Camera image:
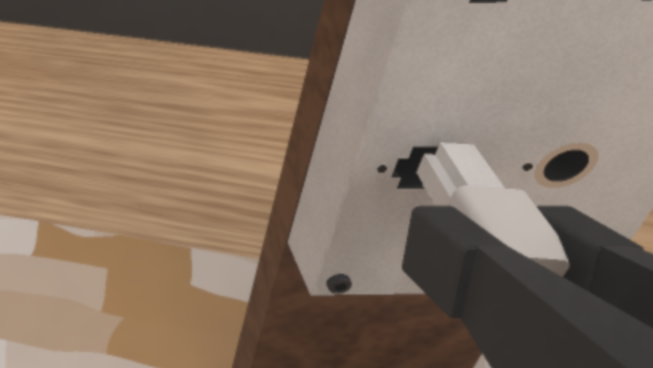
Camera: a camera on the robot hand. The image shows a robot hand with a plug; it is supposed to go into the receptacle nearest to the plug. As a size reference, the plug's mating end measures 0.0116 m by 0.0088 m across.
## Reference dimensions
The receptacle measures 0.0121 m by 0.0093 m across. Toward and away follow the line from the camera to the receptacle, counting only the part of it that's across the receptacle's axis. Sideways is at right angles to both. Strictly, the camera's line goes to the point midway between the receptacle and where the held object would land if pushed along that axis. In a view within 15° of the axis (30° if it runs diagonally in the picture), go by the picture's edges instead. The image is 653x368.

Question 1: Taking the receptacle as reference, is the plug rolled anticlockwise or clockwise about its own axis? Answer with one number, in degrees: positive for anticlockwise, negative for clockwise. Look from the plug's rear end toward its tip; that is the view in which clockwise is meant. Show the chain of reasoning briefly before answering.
Across its tip, its midline runs from (425, 163) to (468, 166)
Matched to the receptacle, that would run from (425, 163) to (468, 165)
So it's rolled about 1° clockwise
Final answer: -1
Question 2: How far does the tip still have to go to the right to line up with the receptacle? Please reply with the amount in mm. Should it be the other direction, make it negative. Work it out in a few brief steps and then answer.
Tip at (447, 164), receptacle at (420, 167)
Gap along the axis ≈ 2.4 mm
Pushed straight in, it lands at (441, 157)
Its miss has a component of 23.0 px to the right
Scale that way ≈ 5.02 px/mm
Offset = 23.0 / 5.02 = 4.6 mm
Final answer: -4.6
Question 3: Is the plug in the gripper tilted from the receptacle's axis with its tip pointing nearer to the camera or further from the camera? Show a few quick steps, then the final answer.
If it were straight, the plug would be seen about 49° from end-on
It's seen about 44° from end-on
Its rear end leans 49 - 44 = 5° nearer to the camera, so its tip points further from the camera
Final answer: Further
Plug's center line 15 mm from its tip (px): (477, 212)
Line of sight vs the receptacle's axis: 49°
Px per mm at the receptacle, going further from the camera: 3.3
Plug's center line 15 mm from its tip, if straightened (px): (486, 213)
